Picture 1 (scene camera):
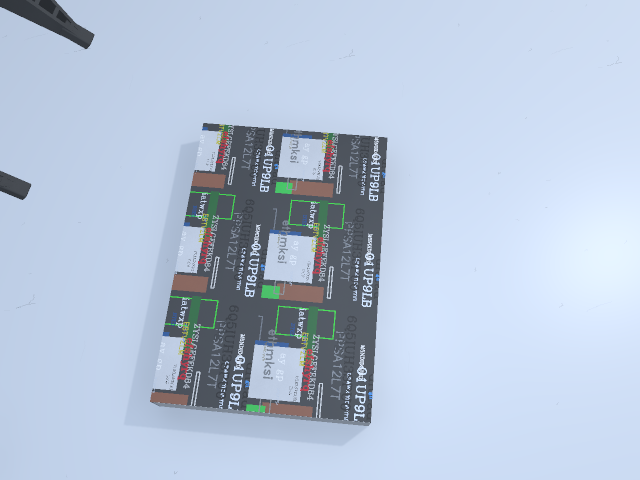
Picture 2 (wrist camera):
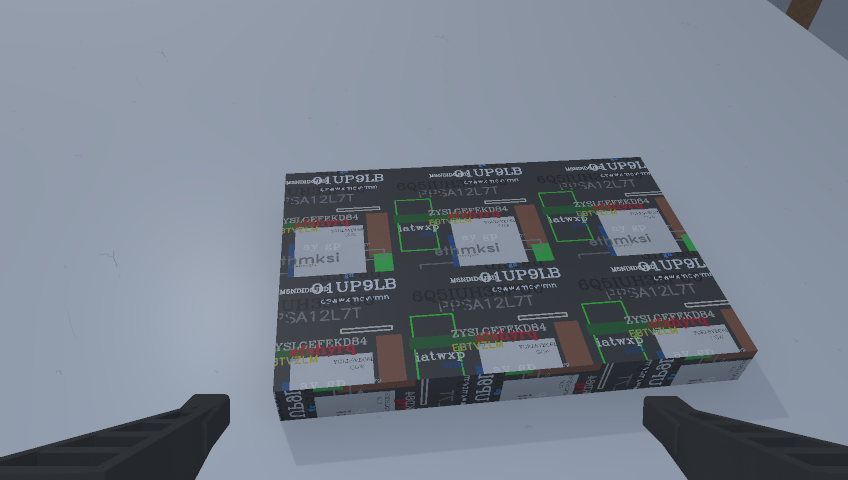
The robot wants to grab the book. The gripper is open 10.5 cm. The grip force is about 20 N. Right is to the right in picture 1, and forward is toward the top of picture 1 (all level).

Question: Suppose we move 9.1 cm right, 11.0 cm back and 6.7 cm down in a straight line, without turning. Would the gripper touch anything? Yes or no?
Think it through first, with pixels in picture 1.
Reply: Path of the gripper's tip: [60, 113] to [210, 309]
Height above the table: 11.3 cm to 4.6 cm
Nothing is in the way.
Answer: No
